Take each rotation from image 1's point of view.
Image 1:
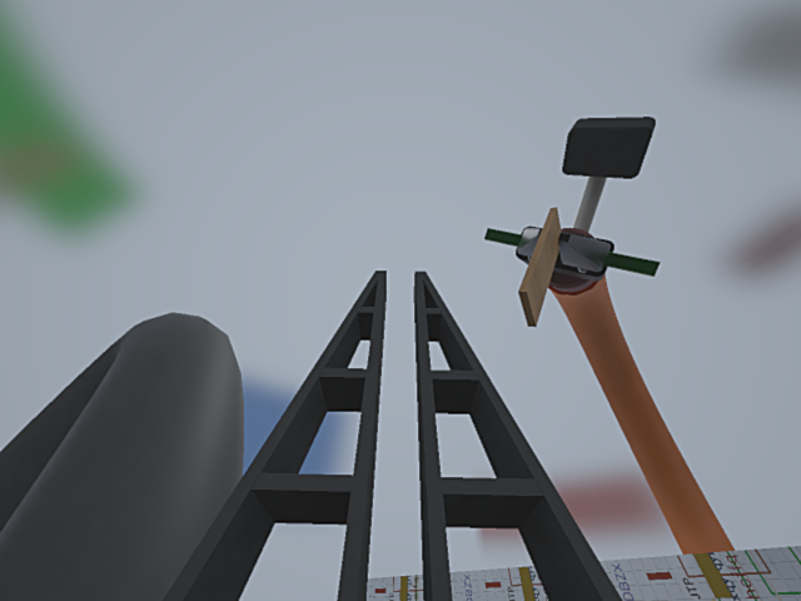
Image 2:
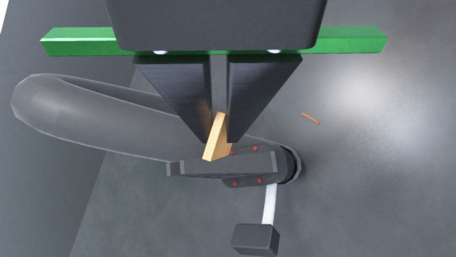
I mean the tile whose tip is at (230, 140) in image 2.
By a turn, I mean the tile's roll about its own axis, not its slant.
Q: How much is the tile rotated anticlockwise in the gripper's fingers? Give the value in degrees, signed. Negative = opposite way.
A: +19
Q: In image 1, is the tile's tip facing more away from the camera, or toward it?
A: Toward
